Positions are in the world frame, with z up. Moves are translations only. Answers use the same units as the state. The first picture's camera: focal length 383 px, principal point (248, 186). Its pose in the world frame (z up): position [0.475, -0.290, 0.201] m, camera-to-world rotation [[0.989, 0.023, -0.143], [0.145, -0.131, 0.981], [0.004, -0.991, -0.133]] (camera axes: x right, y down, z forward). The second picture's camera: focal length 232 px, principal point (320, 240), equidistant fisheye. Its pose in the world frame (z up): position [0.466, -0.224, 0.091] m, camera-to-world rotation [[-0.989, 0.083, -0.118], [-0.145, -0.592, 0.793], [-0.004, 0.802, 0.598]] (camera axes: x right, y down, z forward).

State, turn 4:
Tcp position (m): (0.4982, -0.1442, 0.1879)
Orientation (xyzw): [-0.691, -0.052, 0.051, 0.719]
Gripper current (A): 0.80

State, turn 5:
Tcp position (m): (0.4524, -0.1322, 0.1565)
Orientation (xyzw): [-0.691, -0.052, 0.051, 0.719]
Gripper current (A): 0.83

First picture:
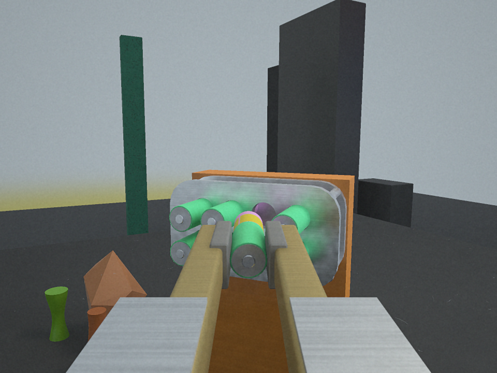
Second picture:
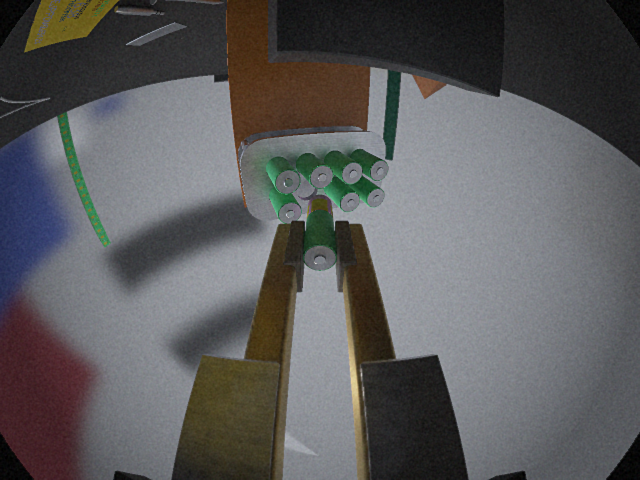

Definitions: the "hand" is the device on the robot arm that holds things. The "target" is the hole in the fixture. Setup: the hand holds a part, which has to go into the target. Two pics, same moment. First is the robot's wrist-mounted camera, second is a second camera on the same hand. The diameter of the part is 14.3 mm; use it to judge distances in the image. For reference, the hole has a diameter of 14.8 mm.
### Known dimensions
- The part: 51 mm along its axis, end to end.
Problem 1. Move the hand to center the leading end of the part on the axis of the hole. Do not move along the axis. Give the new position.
(0.4524, -0.1322, 0.1567)
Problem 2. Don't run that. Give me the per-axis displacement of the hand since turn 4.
(-0.0458, 0.0120, -0.0314)
